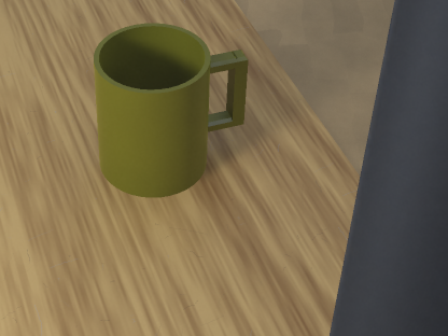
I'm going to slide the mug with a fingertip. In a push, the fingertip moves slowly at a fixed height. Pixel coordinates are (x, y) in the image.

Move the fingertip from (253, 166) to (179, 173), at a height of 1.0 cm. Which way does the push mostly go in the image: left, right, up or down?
left

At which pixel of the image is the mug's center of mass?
(161, 115)

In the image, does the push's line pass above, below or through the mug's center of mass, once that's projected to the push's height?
Below it

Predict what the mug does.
It slides, and turns clockwise by about 30° (seen from above).
